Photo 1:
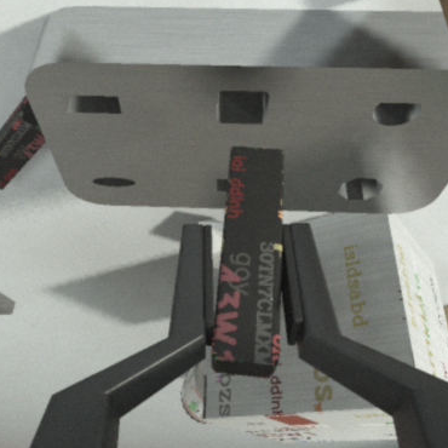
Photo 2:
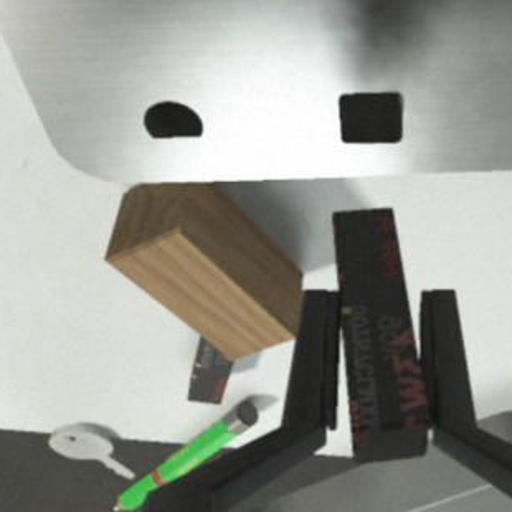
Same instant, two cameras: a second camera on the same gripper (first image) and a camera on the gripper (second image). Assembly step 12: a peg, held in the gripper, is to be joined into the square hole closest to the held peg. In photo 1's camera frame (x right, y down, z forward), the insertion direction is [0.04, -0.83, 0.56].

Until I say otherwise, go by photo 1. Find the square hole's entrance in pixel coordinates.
(242, 108)
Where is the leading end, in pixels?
(255, 160)
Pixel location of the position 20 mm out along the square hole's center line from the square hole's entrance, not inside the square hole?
(242, 173)
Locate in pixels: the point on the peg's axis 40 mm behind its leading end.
(244, 346)
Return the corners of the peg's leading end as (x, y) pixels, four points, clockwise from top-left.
(234, 145), (280, 149), (275, 174), (232, 171)
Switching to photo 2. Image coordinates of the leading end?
(362, 227)
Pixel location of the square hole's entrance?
(371, 119)
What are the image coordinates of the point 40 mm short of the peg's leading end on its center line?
(387, 422)
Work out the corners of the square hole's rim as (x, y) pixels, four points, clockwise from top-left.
(337, 93), (403, 91), (402, 143), (340, 145)
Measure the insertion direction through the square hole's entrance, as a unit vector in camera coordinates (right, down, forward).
[-0.05, -0.74, 0.67]
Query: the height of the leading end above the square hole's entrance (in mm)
21.8 mm
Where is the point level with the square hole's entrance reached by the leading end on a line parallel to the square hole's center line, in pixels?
(360, 151)
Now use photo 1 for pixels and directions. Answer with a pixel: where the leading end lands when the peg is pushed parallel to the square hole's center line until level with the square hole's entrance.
(254, 86)
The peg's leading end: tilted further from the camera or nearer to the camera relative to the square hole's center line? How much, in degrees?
0 deg
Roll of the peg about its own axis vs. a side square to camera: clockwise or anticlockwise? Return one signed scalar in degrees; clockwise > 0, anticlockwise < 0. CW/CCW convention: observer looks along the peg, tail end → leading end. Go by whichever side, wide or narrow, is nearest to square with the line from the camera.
2
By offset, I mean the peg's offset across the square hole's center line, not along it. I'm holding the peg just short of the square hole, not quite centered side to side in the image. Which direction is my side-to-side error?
Rightward.
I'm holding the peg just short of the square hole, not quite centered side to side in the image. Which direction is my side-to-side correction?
Leftward.
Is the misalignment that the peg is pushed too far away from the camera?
No
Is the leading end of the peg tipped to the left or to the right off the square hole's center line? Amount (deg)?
Right, 4 deg
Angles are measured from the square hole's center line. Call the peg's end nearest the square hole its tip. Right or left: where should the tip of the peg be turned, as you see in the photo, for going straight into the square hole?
left
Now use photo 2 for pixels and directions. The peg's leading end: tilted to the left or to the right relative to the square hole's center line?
Left
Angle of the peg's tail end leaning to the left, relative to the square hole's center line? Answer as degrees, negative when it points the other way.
-4
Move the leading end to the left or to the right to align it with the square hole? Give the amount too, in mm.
Right, 2.5 mm
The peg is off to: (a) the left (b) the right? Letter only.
a
